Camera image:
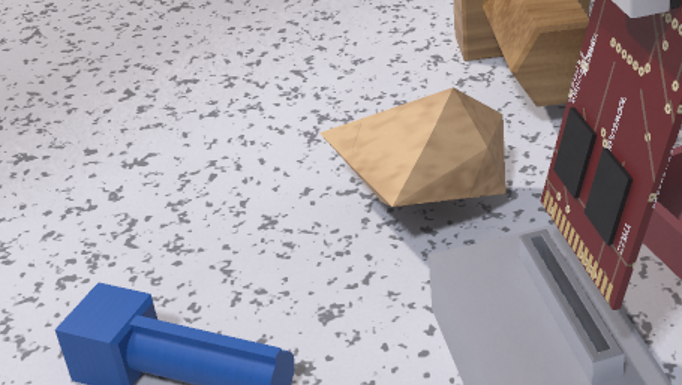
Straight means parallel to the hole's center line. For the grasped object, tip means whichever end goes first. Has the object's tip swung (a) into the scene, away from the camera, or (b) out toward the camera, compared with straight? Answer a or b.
b
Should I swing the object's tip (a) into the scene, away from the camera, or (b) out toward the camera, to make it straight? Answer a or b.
a
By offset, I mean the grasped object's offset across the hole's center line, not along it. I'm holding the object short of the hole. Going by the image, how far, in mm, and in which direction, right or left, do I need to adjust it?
2 mm, left
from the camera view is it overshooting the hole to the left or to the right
to the right
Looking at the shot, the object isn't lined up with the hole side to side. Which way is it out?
Right
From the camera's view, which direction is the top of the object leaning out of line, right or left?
Right
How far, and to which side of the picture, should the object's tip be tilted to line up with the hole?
13° to the right
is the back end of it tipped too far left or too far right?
right
